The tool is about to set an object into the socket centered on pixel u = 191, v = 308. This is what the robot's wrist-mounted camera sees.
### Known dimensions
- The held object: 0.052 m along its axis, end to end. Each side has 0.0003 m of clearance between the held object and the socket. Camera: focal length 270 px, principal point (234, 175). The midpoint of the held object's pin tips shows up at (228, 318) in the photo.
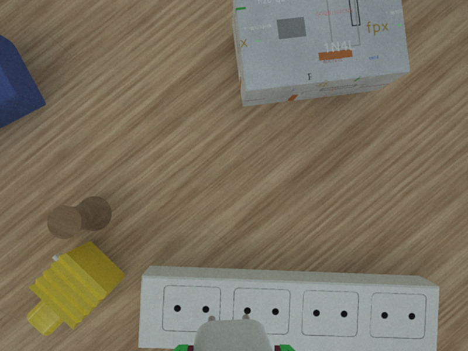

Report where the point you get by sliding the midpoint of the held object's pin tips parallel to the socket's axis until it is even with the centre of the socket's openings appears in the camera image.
(228, 294)
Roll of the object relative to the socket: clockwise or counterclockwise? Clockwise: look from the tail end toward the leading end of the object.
Counterclockwise
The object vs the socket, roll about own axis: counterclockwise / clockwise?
Counterclockwise
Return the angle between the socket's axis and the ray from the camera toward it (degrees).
27°
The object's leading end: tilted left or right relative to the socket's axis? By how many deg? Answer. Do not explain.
Left, 3°
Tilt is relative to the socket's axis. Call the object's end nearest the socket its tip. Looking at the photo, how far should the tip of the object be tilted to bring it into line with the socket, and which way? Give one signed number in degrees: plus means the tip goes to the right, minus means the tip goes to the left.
3°
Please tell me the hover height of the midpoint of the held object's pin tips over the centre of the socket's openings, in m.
0.0301 m
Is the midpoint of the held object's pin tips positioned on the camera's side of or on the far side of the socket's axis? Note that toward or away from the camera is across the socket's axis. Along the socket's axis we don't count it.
Camera's side
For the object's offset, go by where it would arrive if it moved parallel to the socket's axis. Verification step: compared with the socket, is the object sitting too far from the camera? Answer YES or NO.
NO
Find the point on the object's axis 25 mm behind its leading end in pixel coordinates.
(231, 346)
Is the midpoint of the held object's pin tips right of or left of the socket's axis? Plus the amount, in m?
Right, 0.0233 m
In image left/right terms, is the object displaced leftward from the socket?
No
